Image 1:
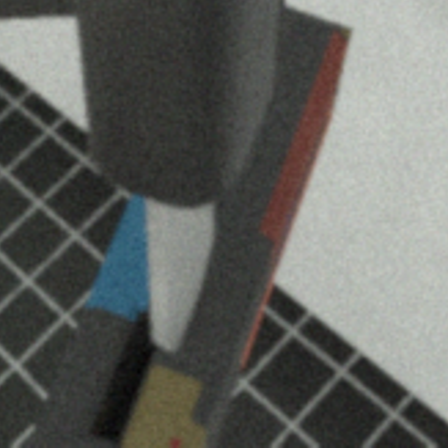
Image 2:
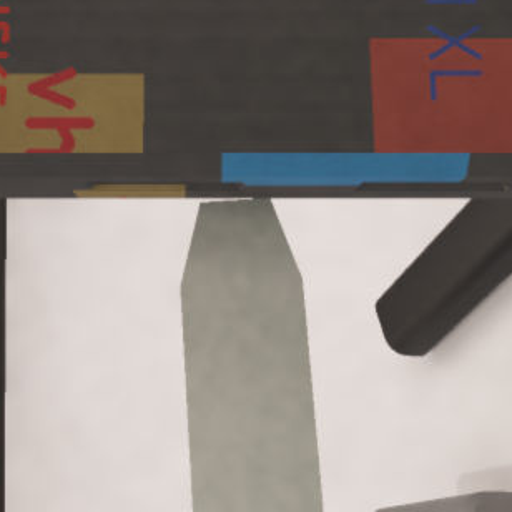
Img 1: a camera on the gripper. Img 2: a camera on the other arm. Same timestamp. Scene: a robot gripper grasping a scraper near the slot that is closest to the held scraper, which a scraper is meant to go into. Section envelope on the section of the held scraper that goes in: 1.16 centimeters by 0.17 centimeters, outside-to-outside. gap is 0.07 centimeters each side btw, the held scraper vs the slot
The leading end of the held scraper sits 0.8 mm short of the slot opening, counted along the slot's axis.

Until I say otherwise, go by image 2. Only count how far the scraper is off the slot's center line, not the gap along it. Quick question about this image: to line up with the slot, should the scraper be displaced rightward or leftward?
It should be displaced leftward.

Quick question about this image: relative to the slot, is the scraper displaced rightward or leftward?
It's displaced rightward.

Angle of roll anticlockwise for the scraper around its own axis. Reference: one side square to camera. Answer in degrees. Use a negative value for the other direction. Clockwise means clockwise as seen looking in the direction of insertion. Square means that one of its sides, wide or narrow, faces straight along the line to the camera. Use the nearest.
-3

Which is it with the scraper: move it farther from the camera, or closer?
Move it closer to the camera, 3.3 mm.

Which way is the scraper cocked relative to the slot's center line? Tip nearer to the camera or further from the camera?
further

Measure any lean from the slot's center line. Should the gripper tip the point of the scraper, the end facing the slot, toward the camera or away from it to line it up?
Toward the camera

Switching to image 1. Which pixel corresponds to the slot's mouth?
(128, 373)

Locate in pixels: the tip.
(183, 320)

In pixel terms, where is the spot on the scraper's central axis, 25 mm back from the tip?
(182, 212)

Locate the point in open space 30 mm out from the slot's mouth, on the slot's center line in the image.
(126, 272)

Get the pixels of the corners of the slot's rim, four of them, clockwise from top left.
(139, 306), (167, 317), (118, 443), (88, 431)

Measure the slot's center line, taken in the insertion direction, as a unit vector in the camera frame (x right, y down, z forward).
[-0.04, 0.58, 0.82]

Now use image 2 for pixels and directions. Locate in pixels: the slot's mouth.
(166, 186)

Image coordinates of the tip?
(235, 200)

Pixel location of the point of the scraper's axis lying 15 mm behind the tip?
(246, 359)

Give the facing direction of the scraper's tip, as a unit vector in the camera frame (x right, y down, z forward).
[-0.06, -0.96, 0.28]

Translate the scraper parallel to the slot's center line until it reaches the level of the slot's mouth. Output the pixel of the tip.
(235, 192)

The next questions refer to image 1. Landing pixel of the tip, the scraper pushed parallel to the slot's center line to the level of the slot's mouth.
(183, 322)

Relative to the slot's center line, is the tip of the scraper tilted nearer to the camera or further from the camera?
nearer
